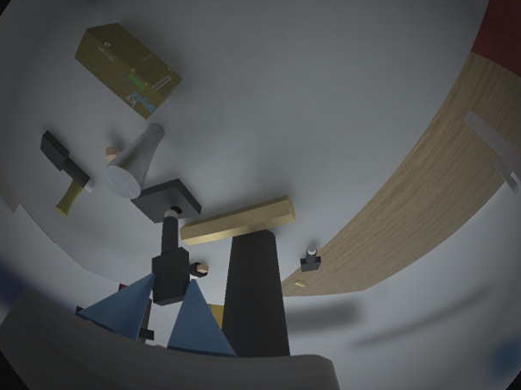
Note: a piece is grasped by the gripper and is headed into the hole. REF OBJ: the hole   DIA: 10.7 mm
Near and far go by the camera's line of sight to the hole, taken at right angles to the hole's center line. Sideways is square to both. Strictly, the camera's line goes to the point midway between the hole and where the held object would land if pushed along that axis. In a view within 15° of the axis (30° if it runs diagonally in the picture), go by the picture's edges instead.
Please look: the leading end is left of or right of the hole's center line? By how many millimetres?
left, 3.1 mm
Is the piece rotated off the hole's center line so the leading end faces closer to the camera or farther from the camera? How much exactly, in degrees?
farther, 12.6°
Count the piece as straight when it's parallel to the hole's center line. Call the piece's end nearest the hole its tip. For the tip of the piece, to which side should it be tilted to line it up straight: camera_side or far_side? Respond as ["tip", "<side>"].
["tip", "camera_side"]
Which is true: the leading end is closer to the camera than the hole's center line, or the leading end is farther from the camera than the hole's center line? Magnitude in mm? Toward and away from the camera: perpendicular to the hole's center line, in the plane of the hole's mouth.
closer, 1.9 mm
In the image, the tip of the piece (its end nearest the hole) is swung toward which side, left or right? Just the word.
left
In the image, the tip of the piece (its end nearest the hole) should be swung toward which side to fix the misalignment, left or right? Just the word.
right
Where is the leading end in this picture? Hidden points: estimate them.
[171, 214]
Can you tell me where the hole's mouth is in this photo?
[176, 210]
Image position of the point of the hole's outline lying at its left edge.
[170, 207]
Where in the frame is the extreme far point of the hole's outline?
[175, 213]
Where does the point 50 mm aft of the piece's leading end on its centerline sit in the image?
[170, 270]
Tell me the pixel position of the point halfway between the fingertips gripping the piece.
[172, 278]
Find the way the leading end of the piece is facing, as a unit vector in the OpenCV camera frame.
[-0.30, -0.61, 0.73]
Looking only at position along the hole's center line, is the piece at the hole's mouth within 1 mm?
no
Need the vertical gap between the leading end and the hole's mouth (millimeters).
6.7 mm
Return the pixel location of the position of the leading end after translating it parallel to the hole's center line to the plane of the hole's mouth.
[173, 207]
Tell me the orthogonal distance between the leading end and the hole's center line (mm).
3.6 mm
